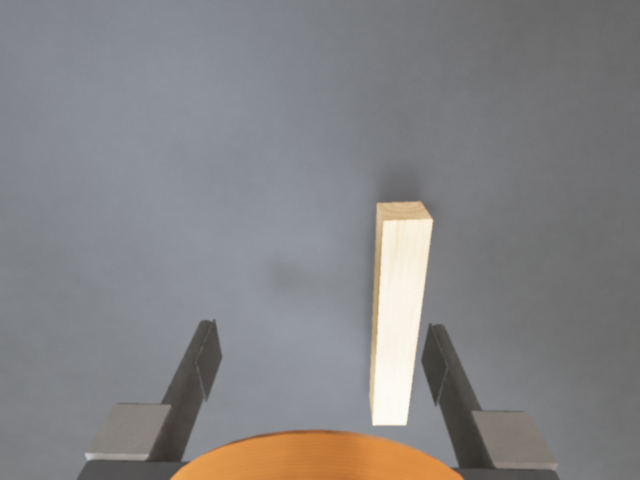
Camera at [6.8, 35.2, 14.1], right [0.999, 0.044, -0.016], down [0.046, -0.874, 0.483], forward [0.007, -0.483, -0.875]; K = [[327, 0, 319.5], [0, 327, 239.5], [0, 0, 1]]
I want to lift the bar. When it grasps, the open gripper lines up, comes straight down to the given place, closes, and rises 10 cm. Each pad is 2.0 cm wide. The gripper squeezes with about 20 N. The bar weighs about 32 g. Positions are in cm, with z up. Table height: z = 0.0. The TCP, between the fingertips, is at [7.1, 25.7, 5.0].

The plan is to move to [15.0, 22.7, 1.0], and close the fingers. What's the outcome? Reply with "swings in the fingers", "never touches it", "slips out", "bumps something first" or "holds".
bumps something first

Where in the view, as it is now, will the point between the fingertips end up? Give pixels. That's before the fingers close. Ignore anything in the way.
[465, 332]
